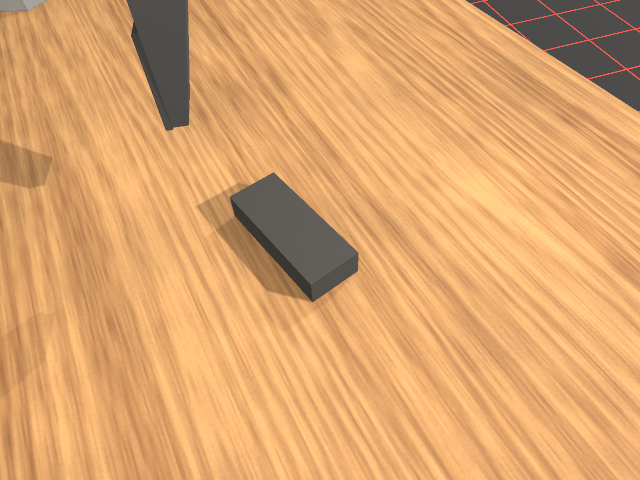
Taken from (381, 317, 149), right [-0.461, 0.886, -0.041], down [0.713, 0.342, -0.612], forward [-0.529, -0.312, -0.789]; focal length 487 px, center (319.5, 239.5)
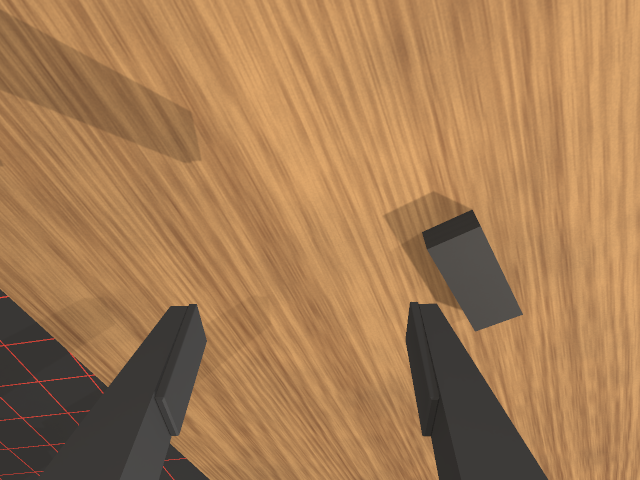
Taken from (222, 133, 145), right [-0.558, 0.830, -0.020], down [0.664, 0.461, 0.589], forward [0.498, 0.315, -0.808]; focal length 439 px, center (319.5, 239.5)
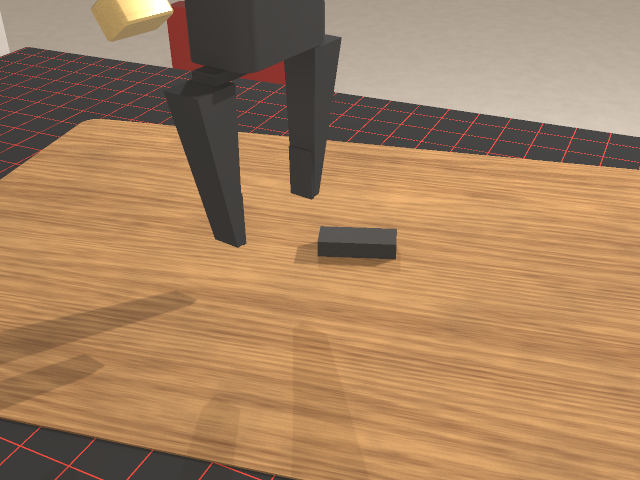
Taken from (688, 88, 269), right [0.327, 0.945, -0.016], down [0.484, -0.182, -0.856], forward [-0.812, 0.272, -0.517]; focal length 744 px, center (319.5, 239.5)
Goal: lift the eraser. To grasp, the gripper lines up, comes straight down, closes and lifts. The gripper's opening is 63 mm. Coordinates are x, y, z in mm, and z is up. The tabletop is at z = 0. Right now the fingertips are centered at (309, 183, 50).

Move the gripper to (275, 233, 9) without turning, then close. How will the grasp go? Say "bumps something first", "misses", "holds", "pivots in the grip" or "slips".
holds

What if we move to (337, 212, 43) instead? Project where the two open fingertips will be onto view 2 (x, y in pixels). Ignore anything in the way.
(243, 381) and (412, 380)

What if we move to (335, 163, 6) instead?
(153, 258) and (308, 256)
